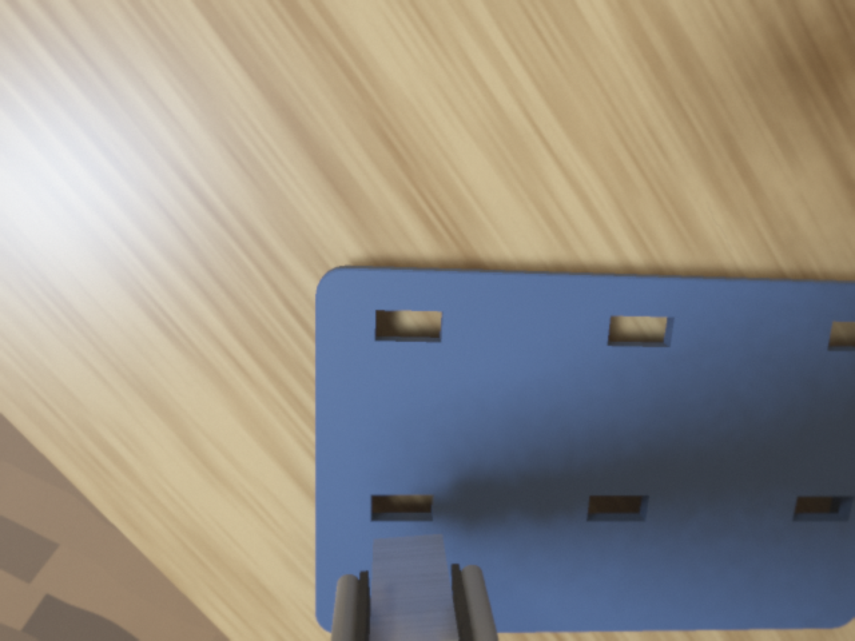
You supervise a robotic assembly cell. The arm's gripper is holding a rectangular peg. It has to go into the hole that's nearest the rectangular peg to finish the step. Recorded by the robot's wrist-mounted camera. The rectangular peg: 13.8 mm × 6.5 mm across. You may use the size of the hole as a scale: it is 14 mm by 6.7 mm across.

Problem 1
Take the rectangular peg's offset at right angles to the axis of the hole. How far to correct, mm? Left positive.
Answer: 0.8 mm
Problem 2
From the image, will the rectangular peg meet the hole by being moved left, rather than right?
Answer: Yes
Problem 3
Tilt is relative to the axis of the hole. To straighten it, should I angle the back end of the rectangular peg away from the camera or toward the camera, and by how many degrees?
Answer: Away from the camera, 3 degrees
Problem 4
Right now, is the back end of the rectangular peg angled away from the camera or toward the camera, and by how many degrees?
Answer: Toward the camera, 3 degrees
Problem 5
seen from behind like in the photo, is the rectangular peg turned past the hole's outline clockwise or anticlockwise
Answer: anticlockwise
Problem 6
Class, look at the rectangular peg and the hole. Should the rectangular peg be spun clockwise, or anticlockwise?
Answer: clockwise
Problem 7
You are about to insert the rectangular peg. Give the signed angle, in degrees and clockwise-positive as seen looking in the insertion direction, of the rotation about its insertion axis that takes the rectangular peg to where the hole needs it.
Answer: +5°
